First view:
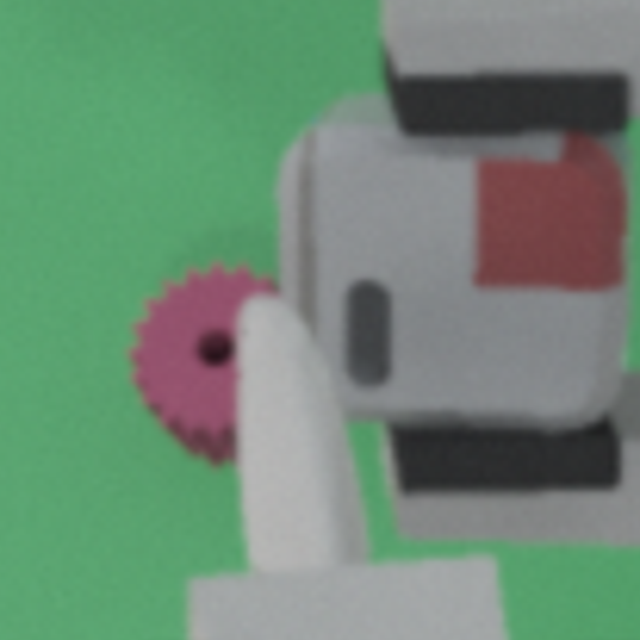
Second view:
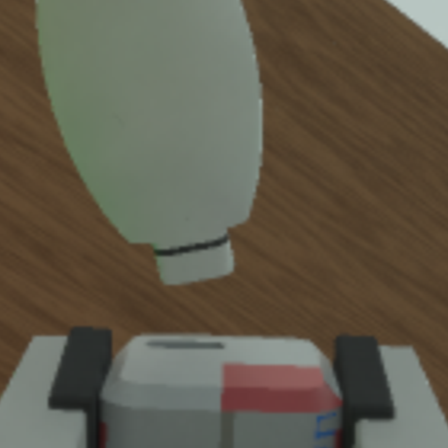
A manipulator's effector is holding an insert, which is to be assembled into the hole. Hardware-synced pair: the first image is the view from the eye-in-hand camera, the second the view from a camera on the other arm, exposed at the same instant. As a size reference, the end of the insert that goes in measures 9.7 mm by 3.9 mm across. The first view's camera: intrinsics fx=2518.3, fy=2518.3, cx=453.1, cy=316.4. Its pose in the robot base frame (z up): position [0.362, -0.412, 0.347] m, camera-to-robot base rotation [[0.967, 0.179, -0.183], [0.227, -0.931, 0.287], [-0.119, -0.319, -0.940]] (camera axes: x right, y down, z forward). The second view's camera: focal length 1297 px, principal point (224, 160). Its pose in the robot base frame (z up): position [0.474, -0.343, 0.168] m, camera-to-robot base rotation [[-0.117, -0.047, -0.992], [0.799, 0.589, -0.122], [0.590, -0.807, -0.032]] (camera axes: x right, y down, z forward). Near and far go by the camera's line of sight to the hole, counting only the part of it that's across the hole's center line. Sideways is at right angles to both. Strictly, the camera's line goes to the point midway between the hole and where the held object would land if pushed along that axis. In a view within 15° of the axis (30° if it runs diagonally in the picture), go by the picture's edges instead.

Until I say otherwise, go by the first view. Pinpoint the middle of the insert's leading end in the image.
(262, 343)
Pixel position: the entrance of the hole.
(368, 334)
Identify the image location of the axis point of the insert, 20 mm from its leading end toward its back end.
(291, 470)
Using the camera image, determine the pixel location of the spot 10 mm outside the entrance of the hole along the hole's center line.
(351, 368)
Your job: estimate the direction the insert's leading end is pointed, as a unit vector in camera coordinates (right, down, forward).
[-0.17, -0.48, 0.86]
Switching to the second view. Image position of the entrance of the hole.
(185, 344)
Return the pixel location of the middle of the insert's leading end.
(198, 274)
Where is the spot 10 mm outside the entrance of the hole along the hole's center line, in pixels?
(187, 264)
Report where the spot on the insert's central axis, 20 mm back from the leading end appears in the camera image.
(164, 131)
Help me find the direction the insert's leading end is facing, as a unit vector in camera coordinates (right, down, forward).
[0.20, 0.92, 0.35]
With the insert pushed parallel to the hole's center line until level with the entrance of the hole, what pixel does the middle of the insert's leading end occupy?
(196, 331)
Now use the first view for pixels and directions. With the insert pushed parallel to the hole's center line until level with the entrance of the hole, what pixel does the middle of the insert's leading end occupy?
(278, 318)
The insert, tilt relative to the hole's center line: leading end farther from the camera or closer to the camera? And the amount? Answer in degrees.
3.9° closer
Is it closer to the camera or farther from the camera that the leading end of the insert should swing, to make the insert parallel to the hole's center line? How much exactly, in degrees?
3.9° farther
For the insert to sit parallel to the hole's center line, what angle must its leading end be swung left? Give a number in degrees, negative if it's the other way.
-20.7
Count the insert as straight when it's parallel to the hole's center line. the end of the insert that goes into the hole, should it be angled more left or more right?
right
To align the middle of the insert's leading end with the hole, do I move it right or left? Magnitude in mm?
7 mm right
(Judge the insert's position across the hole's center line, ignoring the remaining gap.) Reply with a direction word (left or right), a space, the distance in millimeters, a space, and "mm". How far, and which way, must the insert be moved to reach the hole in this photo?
right 7 mm
